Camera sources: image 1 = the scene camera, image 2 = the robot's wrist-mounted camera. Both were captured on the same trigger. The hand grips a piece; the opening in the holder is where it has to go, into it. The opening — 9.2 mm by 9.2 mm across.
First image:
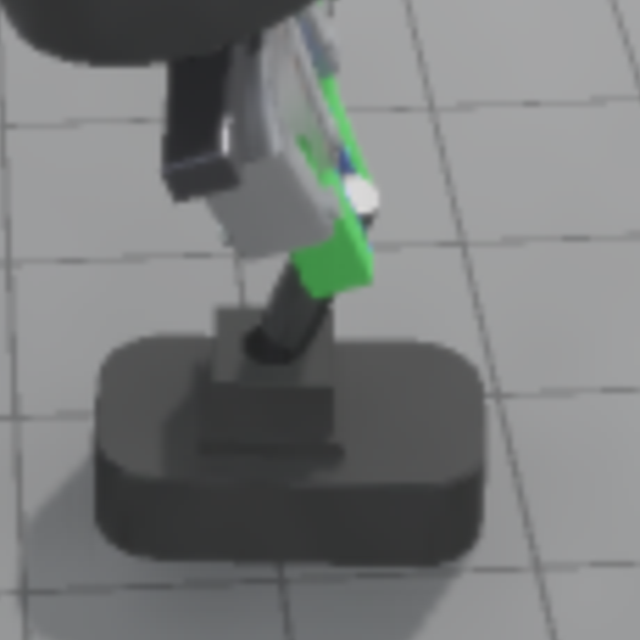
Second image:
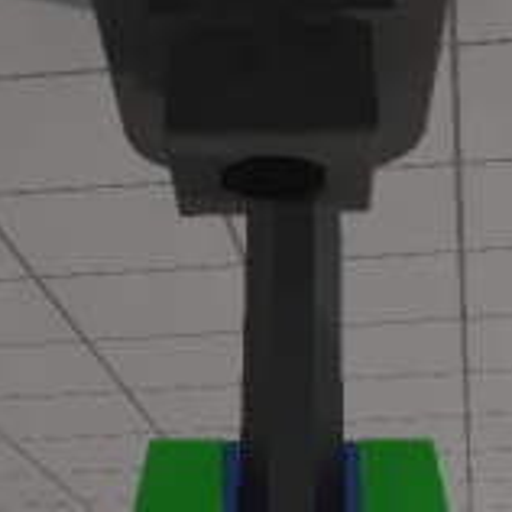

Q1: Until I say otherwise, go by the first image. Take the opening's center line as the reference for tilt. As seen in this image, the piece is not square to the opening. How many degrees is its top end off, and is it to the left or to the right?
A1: 19 degrees, to the right

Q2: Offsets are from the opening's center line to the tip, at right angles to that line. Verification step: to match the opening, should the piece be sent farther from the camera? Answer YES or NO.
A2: NO

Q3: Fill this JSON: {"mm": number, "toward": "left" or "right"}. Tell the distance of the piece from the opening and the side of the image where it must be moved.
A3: {"mm": 1.9, "toward": "left"}

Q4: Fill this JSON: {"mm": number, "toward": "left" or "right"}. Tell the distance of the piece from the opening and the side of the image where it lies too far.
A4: {"mm": 1.9, "toward": "right"}
